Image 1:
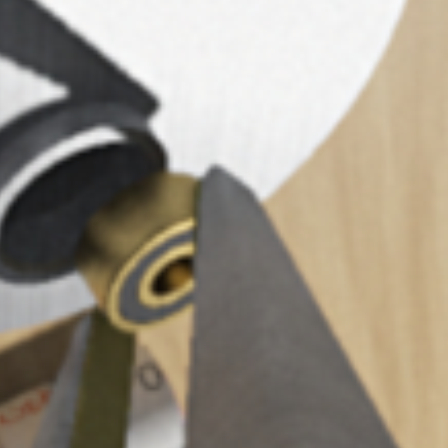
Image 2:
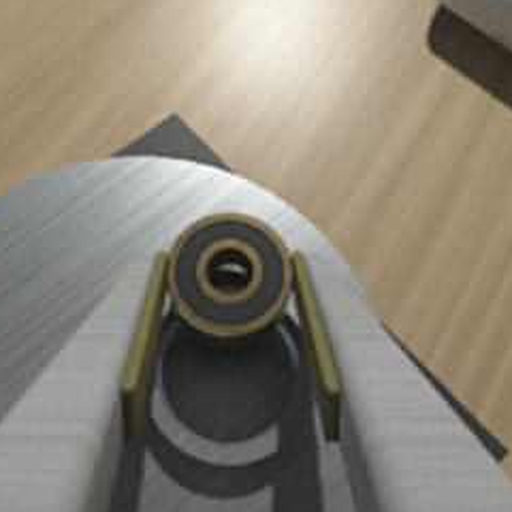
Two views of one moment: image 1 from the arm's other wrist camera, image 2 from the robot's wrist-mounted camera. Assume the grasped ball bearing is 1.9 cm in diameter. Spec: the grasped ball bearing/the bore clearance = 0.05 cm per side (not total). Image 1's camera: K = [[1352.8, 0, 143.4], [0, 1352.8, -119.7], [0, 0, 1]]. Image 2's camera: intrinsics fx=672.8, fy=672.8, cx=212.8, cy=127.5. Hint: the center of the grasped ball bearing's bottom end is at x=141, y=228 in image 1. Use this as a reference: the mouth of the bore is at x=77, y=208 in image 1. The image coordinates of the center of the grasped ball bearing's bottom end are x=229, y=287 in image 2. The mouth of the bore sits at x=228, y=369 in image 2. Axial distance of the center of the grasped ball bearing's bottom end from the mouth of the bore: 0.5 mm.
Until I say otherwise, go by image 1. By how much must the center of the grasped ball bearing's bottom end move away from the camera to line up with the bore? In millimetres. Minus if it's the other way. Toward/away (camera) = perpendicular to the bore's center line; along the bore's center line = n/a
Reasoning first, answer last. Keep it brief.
Image 1: leading end at x=141, y=228, bore at x=77, y=208
Image 2: leading end at x=229, y=287, bore at x=228, y=369
Let g be the gap along the axis, d the offset away from image 1's camera, and s the offset to the right in image 1
s ≈ 5.1 mm
In image 1 it looks 6.5 mm out along the axis: 0.84 g + 0.54 d - 0.01 s = 6.5
In image 2 it looks 12.2 mm out along the axis: 0.22 g + 0.93 d + 0.3 s = 12.2
Solving: g = 0.5 mm, d = 11.4 mm
=> -11.4

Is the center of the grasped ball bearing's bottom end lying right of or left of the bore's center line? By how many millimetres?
Right, 5.1 mm

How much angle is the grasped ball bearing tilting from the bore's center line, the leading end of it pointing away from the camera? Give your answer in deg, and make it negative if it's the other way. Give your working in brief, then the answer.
Leading end at x=141, y=228
10 mm back along its center line: x=183, y=287
If it were straight, that would be at x=182, y=289
The difference has a component of 1.2 px towards the camera
At about 4.05 px/mm, that's 1.2 / 4.05 = 0.3 mm
Its tail end leans asin(0.3 / 10) = 2° that way, so its leading end points away from the camera
=> 2
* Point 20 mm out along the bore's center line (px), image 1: x=161, y=341
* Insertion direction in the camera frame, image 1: [-0.49, -0.56, 0.67]
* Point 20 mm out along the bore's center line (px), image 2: x=233, y=332
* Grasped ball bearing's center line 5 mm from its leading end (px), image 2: x=229, y=276
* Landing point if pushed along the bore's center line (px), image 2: x=229, y=288
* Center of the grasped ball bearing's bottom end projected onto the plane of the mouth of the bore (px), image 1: x=139, y=225
